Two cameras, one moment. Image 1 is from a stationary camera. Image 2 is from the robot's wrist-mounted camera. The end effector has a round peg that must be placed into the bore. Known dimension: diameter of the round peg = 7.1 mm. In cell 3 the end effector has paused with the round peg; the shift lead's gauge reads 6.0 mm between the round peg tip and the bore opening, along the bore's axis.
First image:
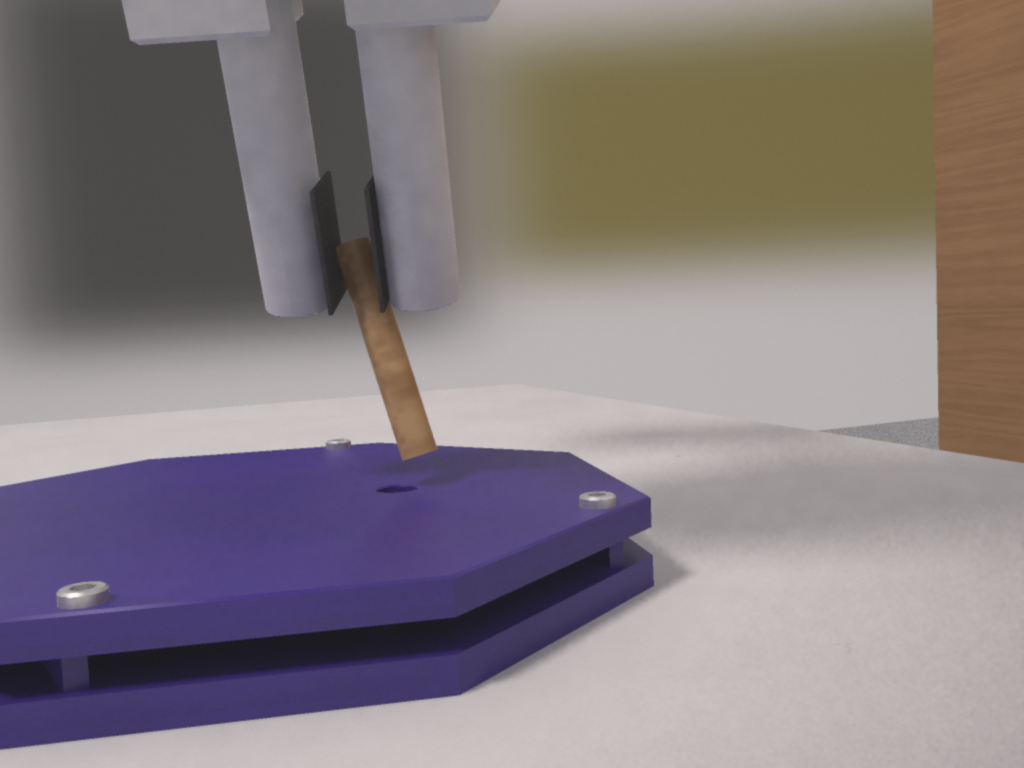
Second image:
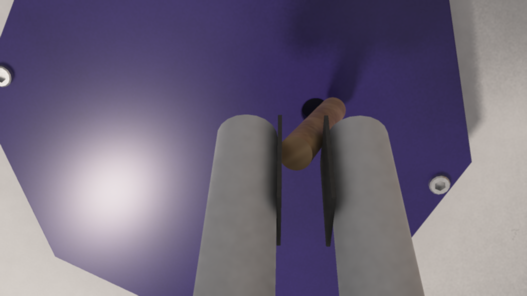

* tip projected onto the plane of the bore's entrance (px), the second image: (330,103)
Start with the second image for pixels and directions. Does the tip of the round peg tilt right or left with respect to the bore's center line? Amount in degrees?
14° right
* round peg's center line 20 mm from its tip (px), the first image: (388,356)
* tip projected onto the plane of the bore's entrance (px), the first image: (421,485)
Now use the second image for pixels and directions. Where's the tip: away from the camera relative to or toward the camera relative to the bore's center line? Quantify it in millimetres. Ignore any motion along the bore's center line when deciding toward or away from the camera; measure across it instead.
1.1 mm toward
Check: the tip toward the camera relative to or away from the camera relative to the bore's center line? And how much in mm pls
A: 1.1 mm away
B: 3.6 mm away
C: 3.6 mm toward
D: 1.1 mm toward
D
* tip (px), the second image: (332,110)
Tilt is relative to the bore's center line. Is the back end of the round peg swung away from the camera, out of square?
No
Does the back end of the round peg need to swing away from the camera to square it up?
Yes
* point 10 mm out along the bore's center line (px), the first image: (394,436)
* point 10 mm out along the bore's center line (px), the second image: (317,122)
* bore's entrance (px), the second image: (315,111)
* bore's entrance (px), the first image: (397,488)
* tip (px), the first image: (420,454)
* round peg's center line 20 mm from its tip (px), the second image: (318,127)
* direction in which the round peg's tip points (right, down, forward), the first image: [0.31, 0.95, -0.02]
